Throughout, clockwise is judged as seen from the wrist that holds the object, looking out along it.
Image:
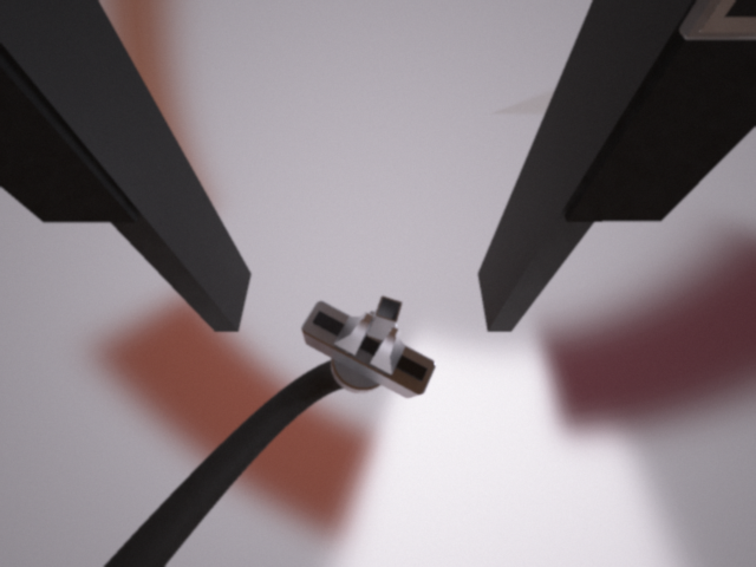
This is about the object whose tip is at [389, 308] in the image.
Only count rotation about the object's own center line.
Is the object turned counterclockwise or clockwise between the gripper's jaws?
clockwise
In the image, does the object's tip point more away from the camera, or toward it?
toward
